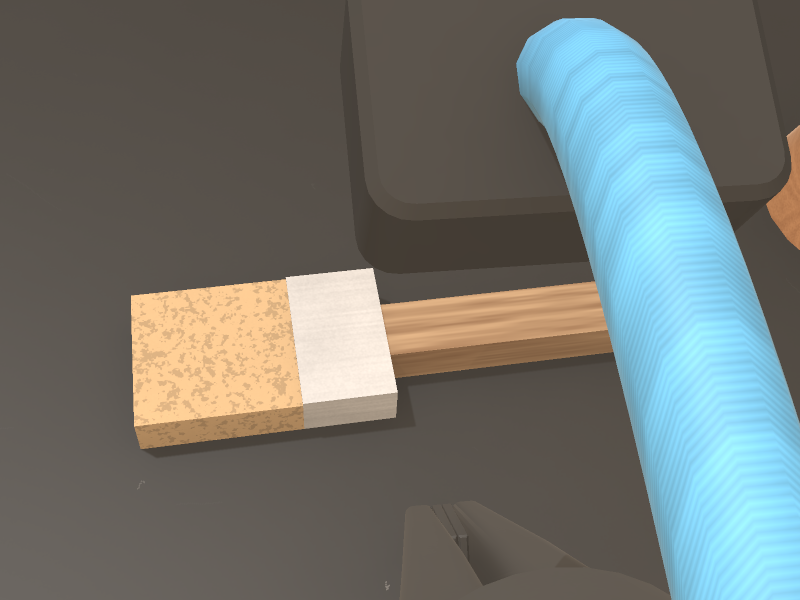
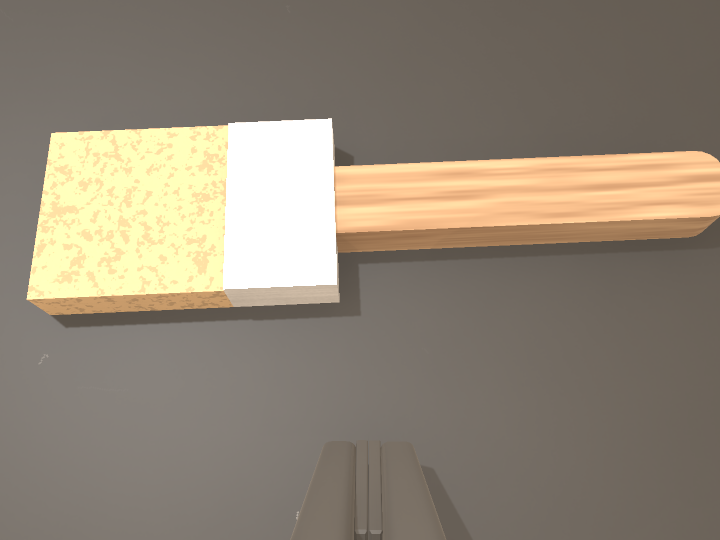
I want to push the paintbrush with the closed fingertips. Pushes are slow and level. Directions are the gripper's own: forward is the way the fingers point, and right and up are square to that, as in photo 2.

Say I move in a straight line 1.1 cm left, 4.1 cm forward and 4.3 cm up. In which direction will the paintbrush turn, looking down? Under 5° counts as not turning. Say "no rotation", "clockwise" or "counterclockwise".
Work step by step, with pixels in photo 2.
The push goes from (368, 461) to (324, 209).
In photo 2, it goes mostly up.
The center of mass is at (323, 210). Projected to the push's height, it's at (322, 206).
The push's line passes through the center of mass.
Pushing up, through the center of mass, slides it with almost no turn.
Answer: no rotation
